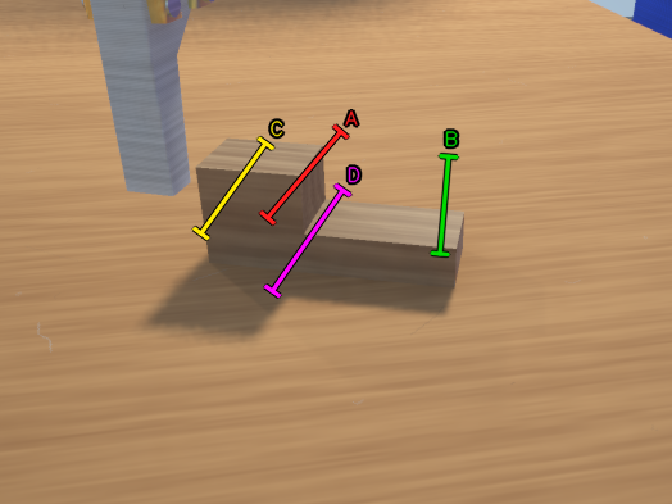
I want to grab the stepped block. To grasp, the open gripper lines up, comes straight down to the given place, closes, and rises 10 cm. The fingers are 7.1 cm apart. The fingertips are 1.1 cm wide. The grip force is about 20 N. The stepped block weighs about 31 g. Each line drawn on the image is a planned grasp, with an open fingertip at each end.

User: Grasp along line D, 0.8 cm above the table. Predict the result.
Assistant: It's held firmly, and lifts cleanly.
